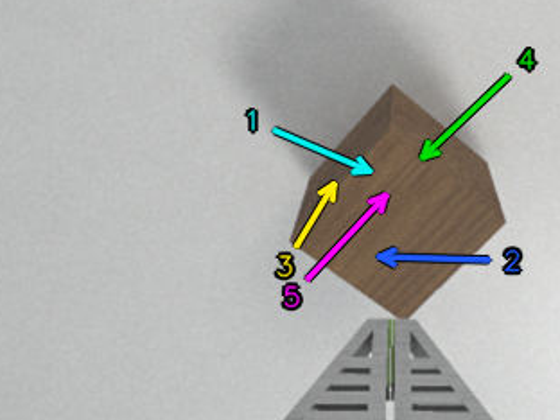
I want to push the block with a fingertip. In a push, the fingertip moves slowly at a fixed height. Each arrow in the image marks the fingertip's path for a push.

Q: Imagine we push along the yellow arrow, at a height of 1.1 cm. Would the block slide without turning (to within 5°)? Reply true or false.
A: false
